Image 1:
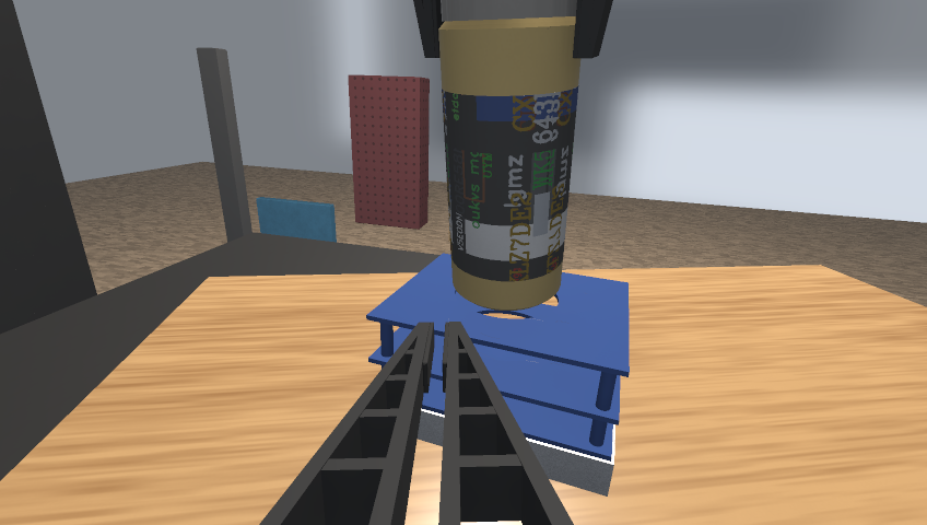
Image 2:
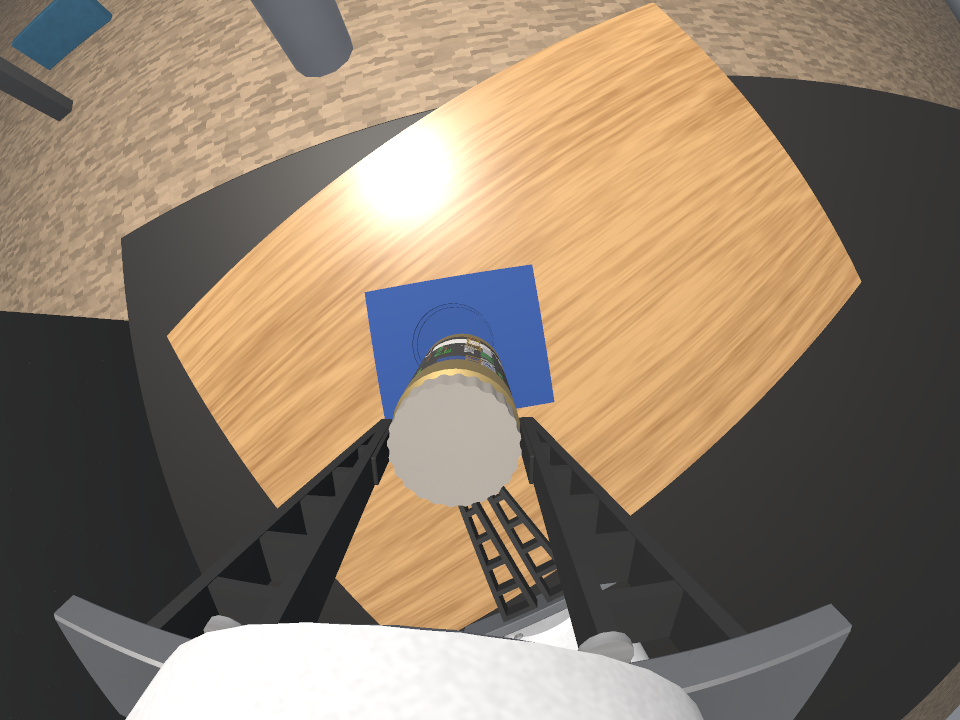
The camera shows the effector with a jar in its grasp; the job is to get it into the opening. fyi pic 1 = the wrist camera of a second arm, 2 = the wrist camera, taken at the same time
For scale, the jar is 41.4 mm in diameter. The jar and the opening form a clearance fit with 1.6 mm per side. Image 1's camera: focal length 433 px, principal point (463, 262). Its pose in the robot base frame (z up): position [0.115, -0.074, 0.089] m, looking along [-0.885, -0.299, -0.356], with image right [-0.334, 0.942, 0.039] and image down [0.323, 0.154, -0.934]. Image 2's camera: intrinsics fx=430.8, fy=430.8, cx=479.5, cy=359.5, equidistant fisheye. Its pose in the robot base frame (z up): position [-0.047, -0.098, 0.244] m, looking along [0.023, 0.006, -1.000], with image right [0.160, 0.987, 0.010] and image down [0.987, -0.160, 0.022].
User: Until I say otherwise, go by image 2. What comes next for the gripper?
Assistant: Tilt the jar's tail end 10 deg toward the top of the picture, pivoting on its leading end. Move the jar 5.4 mm to the left and 15.1 mm toward the top of the picture. Then push it straight in.
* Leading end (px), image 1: (506, 282)
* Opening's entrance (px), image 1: (506, 294)
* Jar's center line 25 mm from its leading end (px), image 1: (506, 223)
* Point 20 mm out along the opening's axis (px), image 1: (509, 250)
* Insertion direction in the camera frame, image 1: [-0.04, 0.93, 0.36]
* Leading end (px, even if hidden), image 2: (462, 372)
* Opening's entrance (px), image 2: (452, 344)
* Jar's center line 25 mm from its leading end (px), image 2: (460, 384)
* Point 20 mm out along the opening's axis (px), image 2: (450, 343)
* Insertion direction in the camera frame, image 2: [-0.01, -0.02, 1.00]
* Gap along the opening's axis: 12.3 mm
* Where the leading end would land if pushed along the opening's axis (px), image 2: (462, 371)
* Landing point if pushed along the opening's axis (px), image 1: (503, 310)

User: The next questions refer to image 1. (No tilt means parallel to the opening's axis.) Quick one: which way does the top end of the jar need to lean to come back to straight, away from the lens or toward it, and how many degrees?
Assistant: Away from the lens, 9°

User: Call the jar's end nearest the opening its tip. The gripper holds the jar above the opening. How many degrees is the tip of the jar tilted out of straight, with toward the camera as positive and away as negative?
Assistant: -9°
